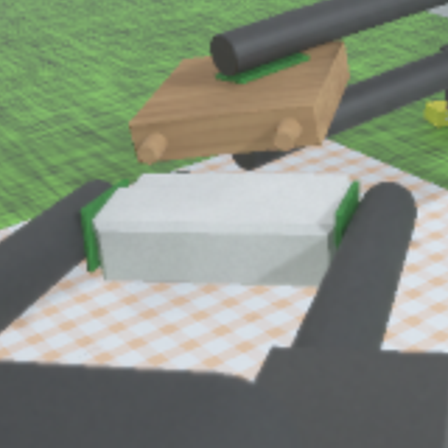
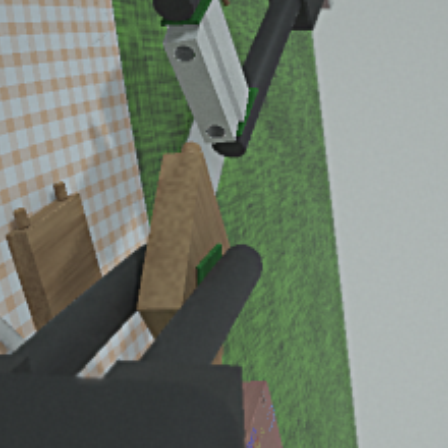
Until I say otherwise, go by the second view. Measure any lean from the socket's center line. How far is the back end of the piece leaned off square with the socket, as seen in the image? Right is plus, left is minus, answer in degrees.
2°
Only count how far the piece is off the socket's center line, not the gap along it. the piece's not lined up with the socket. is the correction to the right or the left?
to the left
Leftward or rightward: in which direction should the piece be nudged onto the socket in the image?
Leftward
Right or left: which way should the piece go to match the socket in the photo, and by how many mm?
Left, 6.1 mm
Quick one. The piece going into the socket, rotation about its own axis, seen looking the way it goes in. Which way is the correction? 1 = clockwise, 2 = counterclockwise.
2
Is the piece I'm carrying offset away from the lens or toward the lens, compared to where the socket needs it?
It's offset away from the lens.
